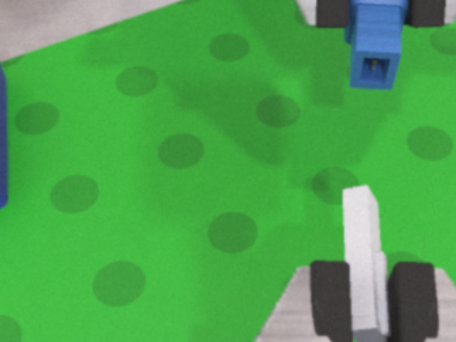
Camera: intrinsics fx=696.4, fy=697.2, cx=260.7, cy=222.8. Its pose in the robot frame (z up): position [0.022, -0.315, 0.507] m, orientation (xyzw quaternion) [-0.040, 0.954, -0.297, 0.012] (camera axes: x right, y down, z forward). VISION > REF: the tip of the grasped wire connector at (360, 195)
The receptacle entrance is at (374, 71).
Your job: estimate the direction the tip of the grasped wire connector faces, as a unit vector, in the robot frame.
[0.06, -0.99, 0.14]
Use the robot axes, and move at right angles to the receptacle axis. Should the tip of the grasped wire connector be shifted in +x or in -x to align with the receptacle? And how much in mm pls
2.1 mm -x
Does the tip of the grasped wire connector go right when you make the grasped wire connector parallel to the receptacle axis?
Yes
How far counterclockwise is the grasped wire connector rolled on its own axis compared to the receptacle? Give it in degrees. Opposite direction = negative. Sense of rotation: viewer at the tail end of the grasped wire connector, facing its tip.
+23
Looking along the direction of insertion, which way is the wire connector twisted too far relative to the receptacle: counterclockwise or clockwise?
counterclockwise
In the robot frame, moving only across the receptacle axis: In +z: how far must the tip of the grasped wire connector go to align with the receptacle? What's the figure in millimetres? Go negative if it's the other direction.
+1.1
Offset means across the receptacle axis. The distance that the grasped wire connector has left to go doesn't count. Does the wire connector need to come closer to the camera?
Yes.
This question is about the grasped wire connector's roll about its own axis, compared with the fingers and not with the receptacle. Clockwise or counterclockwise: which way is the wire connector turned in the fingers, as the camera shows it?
counterclockwise
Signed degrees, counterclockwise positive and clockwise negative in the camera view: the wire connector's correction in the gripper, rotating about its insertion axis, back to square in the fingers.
-23°
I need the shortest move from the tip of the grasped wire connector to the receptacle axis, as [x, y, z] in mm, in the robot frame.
[-2.1, 0.1, 1.1]
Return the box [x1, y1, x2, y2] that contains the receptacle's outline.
[359, 57, 390, 84]
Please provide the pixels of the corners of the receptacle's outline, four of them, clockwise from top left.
(363, 57), (390, 59), (384, 84), (359, 82)
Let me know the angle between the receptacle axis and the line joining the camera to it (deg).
50
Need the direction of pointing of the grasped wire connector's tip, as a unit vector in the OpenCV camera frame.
[0.02, -0.89, 0.45]
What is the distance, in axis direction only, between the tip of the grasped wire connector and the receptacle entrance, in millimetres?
27.7
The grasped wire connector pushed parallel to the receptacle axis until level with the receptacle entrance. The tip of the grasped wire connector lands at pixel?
(362, 73)
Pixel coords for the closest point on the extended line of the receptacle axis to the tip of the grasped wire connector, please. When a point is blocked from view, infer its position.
(373, 193)
